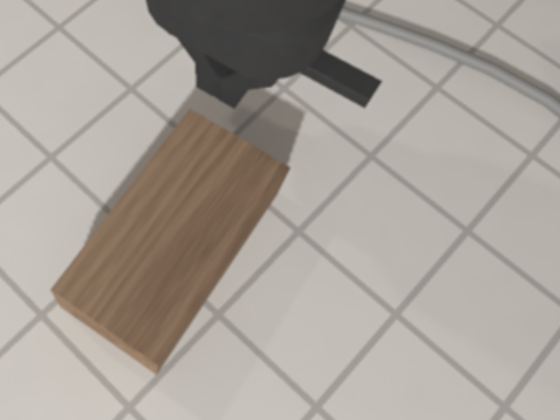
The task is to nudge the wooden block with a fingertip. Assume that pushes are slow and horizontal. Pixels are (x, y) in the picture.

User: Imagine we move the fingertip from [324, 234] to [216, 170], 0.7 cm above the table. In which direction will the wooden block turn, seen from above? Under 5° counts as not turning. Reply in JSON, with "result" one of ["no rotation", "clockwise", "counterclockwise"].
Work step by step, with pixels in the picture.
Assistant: In the picture, it goes mostly left.
The center of mass is at [173, 237]. Projected to the push's height, it's at [172, 243].
The push's line passes above the center of mass.
Pushing left, above the center of mass, turns it counterclockwise.
Answer: {"result": "counterclockwise"}
